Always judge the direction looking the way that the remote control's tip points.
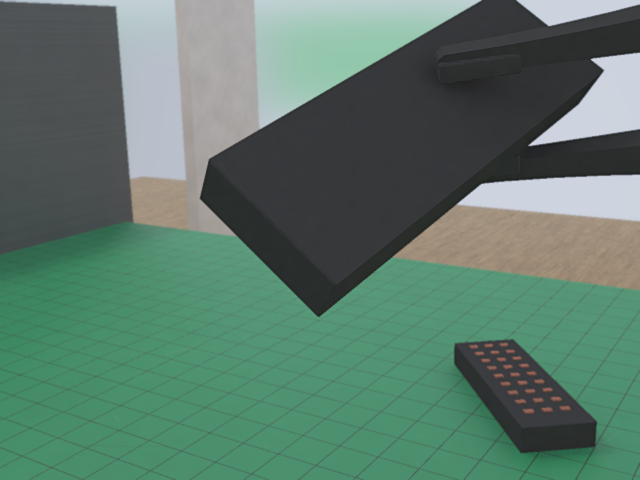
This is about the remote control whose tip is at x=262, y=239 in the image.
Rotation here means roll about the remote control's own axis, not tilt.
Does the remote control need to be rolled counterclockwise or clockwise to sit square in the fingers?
clockwise
